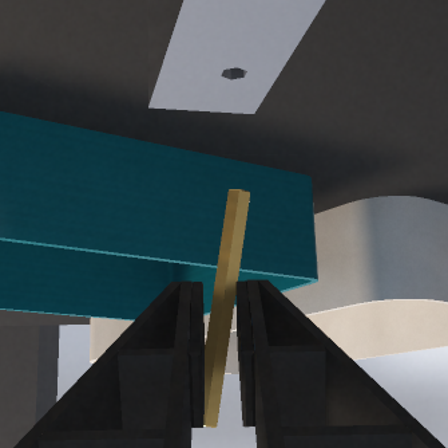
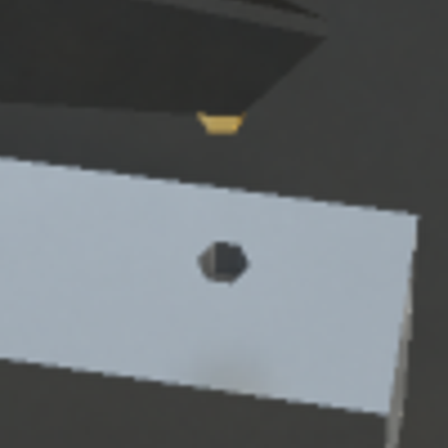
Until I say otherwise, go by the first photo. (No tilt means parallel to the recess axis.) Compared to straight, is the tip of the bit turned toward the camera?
Yes
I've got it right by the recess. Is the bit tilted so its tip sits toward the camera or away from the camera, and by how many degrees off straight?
Tip toward the camera, 6°
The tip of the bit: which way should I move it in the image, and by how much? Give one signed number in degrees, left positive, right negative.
10°
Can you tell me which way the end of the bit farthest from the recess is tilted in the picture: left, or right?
Left
